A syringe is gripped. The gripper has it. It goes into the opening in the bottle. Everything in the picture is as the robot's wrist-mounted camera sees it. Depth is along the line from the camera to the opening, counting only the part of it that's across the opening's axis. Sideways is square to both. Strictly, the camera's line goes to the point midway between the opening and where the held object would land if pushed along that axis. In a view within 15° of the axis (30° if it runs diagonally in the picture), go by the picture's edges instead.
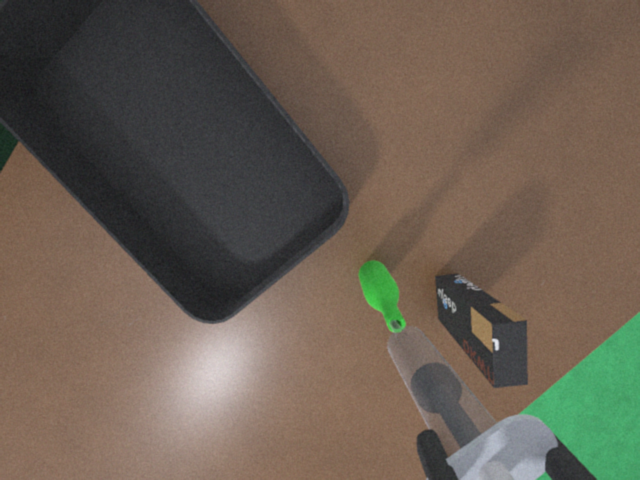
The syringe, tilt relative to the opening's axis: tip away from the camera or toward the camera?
Toward
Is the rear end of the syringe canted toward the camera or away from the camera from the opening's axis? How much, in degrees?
Away, 3°
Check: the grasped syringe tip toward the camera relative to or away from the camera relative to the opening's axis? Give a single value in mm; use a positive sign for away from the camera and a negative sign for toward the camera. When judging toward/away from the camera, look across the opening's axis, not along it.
-2
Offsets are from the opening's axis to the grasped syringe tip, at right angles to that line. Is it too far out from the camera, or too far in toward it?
Too far in toward the camera, 2 mm.
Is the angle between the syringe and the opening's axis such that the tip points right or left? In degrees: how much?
Left, 5°
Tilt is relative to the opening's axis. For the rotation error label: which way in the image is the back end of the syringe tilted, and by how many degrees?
Right, 5°
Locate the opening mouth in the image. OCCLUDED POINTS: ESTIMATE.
(396, 324)
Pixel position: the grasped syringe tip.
(393, 323)
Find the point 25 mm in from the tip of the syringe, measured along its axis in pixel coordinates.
(410, 349)
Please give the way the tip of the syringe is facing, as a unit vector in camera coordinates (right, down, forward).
[-0.07, -0.19, 0.98]
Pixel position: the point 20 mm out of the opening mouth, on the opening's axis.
(406, 344)
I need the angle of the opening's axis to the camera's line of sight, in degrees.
30°
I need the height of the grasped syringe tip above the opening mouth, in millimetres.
1 mm
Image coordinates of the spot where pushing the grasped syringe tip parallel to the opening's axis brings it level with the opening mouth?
(392, 322)
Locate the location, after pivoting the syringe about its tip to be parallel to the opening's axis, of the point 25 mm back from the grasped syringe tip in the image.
(404, 349)
